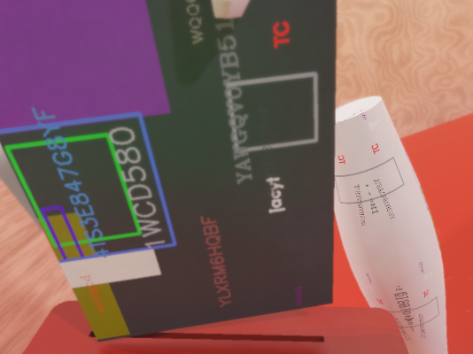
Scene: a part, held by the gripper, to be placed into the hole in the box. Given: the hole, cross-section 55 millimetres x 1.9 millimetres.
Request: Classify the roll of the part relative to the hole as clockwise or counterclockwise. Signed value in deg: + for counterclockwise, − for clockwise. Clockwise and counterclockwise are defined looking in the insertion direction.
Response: 8
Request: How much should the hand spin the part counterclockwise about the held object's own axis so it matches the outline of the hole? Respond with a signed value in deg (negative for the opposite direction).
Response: -8
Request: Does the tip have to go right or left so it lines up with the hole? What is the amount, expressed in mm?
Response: Left, 2.6 mm
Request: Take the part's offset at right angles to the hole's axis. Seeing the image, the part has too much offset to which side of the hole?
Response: The right
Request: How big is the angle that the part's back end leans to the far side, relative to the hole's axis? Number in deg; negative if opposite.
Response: 1
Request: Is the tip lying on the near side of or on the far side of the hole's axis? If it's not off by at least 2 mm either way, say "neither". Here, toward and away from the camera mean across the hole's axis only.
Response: neither
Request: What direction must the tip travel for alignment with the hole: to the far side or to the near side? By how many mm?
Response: Near side, 0.3 mm
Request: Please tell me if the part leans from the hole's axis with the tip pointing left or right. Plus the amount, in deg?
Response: Right, 7°
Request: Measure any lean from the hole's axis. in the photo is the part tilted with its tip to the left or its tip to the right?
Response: right
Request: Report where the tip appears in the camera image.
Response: [218, 321]
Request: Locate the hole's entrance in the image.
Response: [207, 336]
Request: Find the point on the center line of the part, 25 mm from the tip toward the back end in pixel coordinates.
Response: [197, 229]
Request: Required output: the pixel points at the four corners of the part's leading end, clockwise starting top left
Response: [105, 338], [326, 302], [327, 305], [104, 341]
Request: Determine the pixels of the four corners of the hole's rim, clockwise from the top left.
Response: [93, 330], [321, 336], [322, 342], [90, 336]
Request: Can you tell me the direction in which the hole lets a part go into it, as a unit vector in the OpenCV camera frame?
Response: [-0.04, 0.82, 0.57]
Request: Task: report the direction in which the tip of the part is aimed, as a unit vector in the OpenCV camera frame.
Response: [0.09, 0.82, 0.57]
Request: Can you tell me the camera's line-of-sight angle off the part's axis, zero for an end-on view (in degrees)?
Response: 46°
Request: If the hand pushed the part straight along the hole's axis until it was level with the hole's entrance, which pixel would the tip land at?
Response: [218, 334]
